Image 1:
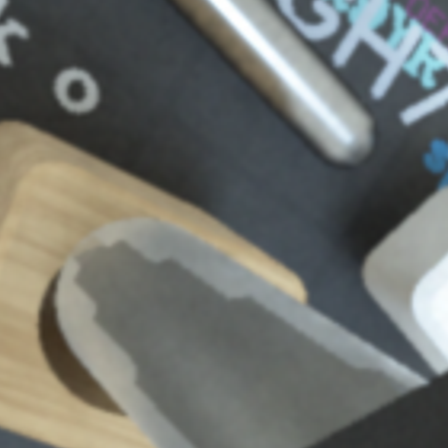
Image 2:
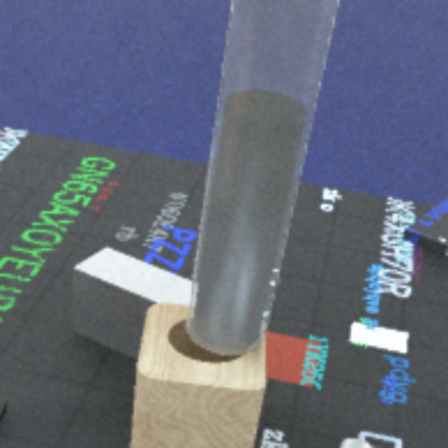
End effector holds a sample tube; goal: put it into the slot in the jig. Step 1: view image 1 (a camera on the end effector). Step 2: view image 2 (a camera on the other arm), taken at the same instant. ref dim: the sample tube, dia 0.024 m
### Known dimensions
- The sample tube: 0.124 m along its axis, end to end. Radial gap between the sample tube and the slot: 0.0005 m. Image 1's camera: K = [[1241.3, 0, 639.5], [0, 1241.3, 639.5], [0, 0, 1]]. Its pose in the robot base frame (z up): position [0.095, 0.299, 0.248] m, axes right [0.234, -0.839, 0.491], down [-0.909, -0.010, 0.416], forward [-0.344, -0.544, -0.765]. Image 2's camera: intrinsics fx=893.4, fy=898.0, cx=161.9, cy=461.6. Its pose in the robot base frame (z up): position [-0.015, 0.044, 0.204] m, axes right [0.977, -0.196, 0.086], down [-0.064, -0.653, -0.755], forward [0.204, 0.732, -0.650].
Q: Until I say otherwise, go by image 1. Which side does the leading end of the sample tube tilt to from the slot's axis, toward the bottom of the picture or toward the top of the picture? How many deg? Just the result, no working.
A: up, 1°
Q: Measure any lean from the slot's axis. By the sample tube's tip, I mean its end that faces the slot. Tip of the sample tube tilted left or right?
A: Left
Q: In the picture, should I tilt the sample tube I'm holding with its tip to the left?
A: No
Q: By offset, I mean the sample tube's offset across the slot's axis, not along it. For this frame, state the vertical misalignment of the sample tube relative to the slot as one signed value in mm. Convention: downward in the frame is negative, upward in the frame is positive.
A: +4 mm
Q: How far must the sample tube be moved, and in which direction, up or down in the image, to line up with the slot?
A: 4 mm down
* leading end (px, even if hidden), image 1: [146, 304]
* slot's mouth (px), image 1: [133, 332]
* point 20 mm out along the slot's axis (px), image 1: [160, 366]
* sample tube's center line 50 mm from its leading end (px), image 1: [261, 403]
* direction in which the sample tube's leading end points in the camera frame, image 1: [-0.55, -0.42, 0.73]
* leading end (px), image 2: [225, 333]
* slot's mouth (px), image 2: [208, 339]
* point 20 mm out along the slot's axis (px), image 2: [216, 280]
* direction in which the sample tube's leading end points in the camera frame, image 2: [-0.10, 0.71, 0.70]
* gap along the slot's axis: 3 mm
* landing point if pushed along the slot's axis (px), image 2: [224, 340]
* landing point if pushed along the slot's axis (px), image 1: [143, 301]
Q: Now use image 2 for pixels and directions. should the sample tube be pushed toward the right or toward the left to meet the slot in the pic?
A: toward the left
